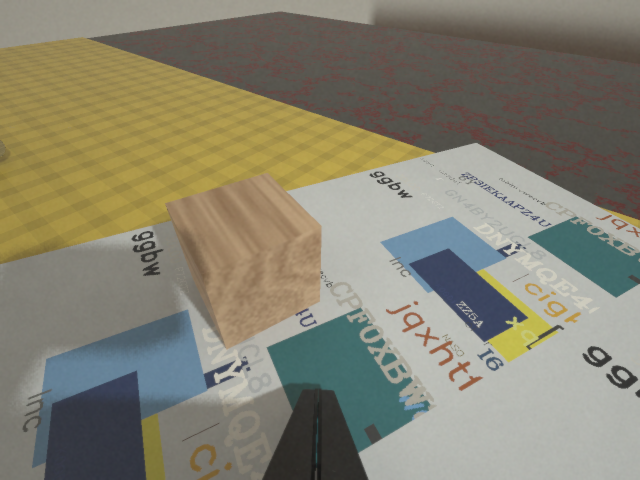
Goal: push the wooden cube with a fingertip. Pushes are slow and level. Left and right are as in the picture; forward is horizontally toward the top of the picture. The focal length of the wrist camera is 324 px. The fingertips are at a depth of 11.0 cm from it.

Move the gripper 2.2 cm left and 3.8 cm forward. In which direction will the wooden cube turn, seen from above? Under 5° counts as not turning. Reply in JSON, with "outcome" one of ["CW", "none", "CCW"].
{"outcome": "none"}

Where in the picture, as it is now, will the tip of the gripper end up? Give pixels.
(266, 302)

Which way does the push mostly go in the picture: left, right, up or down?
up

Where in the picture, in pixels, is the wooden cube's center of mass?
(248, 256)

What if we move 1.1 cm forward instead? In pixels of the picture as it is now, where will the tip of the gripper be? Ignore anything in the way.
(318, 364)

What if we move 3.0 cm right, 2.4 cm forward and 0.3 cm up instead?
(396, 327)

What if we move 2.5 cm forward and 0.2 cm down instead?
(318, 332)

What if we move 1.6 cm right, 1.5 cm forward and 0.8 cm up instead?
(363, 342)
